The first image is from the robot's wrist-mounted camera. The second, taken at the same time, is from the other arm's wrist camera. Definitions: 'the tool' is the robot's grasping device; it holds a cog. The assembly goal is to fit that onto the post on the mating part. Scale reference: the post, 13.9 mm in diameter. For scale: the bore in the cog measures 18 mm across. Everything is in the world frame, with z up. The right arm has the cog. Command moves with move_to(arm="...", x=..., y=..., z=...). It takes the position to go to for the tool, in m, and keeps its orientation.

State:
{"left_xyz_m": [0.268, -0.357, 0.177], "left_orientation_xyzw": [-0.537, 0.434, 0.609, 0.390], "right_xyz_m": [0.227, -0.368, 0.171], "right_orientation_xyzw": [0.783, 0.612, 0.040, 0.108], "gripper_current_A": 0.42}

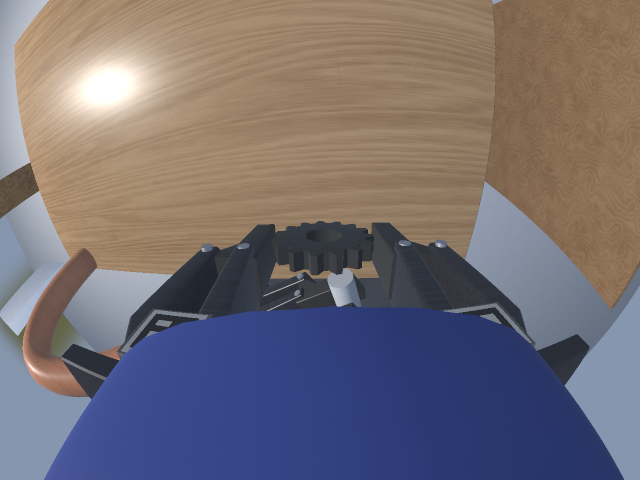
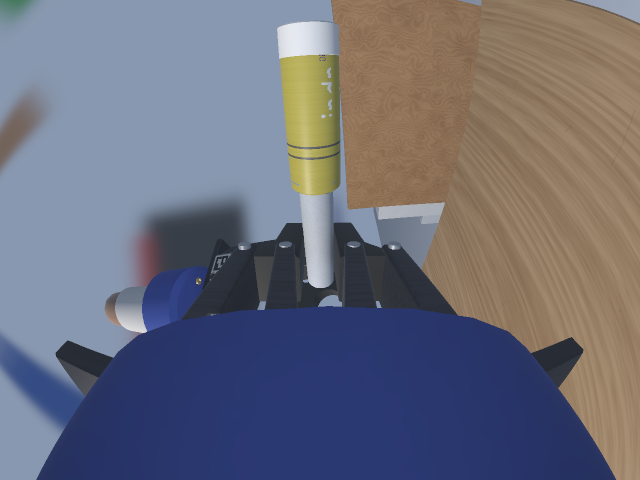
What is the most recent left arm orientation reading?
[-0.537, 0.434, 0.609, 0.390]

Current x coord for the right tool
0.227
